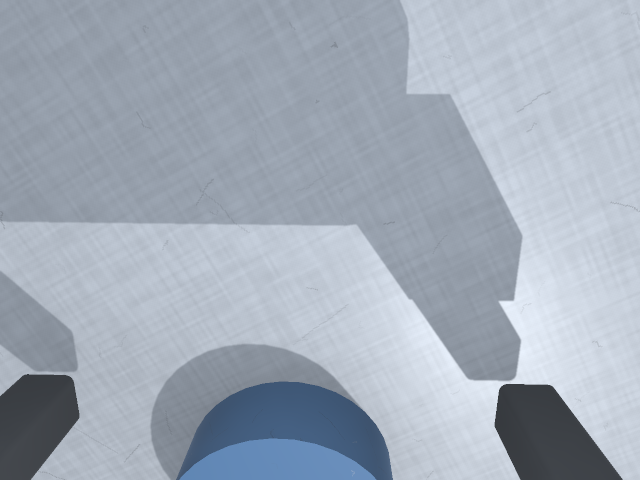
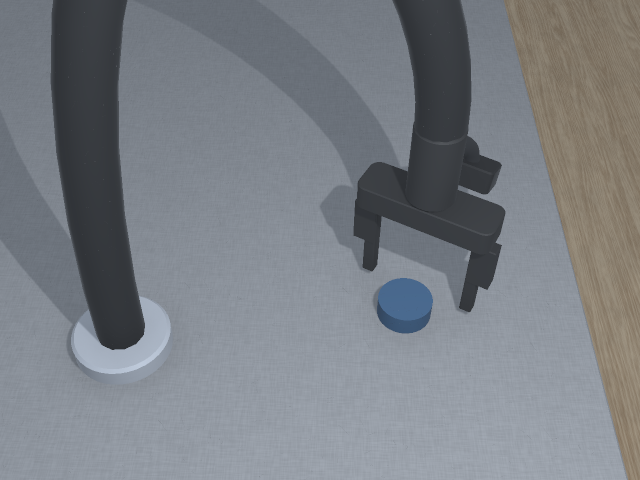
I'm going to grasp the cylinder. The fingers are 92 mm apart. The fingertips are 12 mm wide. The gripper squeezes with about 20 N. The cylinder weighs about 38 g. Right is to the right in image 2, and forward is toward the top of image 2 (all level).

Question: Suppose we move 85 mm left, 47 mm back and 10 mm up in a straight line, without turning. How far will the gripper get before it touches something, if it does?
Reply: About 40 mm
